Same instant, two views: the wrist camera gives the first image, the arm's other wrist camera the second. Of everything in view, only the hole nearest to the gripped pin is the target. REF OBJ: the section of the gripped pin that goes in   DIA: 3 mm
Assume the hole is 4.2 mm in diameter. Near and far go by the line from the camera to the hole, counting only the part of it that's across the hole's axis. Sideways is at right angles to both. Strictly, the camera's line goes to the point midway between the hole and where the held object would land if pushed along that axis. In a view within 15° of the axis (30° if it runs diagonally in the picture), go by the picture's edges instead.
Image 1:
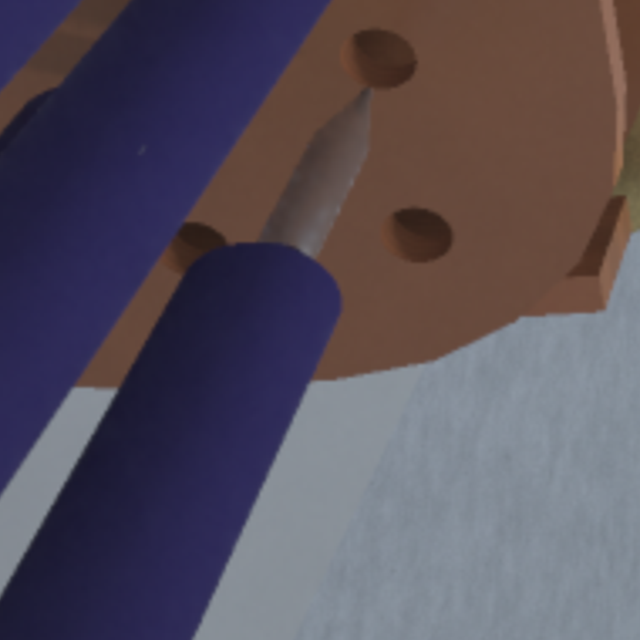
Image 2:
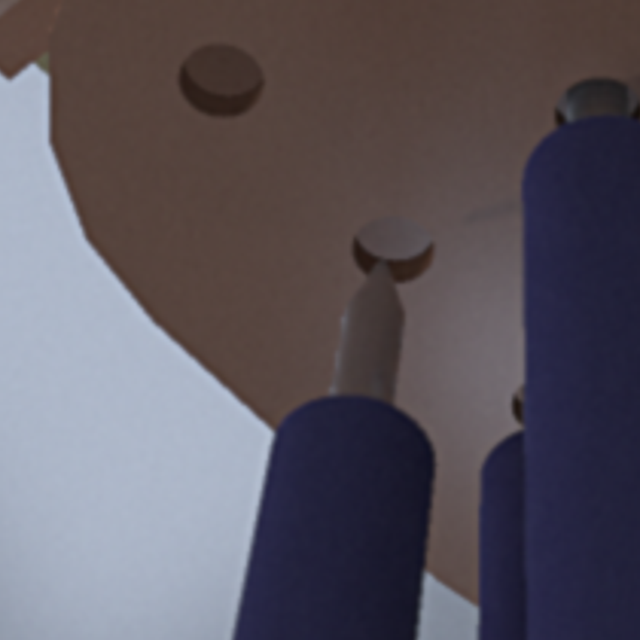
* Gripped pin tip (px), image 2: (383, 263)
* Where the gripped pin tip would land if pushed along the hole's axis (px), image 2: (384, 241)
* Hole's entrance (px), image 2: (393, 250)
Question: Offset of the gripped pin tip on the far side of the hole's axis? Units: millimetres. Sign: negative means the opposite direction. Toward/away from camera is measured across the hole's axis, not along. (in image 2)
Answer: -0.6
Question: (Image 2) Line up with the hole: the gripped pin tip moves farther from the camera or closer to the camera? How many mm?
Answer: 0.6 mm farther
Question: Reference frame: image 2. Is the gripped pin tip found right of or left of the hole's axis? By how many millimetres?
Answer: 0.5 mm left
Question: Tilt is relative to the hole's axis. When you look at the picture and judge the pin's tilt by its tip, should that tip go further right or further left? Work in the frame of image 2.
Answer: The tip should go further left.
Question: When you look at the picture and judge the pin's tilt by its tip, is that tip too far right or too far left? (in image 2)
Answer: The tip is too far right.
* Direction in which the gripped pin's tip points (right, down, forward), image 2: [0.14, -0.56, 0.81]
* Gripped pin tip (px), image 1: (367, 90)
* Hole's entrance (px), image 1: (378, 59)
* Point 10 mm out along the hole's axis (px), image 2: (384, 373)
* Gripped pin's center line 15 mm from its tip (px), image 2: (353, 455)
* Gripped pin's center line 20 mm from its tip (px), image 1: (220, 378)
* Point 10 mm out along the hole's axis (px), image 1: (307, 178)
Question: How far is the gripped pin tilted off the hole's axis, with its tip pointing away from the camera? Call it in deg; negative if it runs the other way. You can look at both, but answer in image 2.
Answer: 1
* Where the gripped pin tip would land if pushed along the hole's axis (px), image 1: (380, 69)
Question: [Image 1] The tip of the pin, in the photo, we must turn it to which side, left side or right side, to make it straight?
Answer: right
